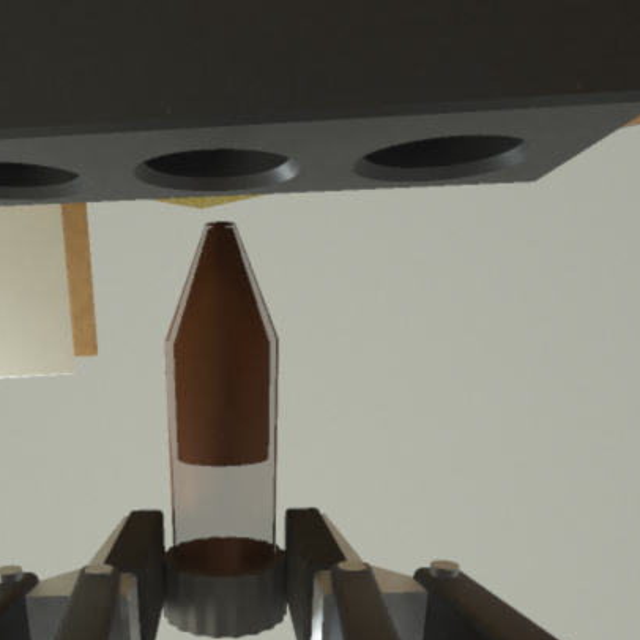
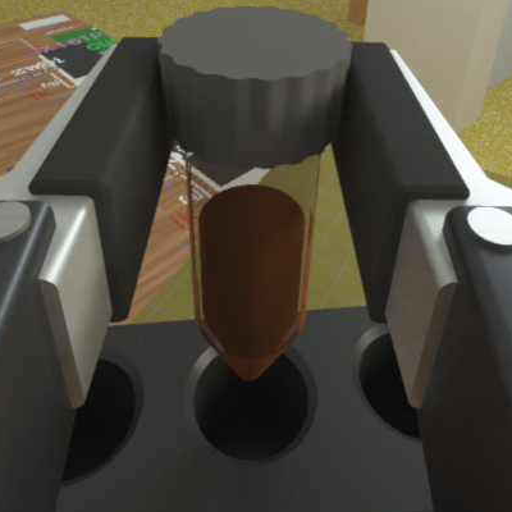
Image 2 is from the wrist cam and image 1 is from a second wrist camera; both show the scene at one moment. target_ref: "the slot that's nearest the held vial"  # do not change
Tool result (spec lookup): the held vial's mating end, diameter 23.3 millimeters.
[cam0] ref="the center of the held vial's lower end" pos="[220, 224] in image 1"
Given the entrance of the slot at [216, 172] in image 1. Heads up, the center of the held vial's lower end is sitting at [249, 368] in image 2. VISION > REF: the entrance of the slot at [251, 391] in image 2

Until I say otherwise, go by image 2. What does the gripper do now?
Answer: It's lined up and straight, so guide it straight in.
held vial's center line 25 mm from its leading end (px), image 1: [222, 361]
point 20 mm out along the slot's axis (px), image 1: [218, 289]
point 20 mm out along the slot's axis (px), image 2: [252, 336]
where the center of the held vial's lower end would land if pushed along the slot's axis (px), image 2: [248, 390]
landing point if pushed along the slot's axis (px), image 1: [219, 172]
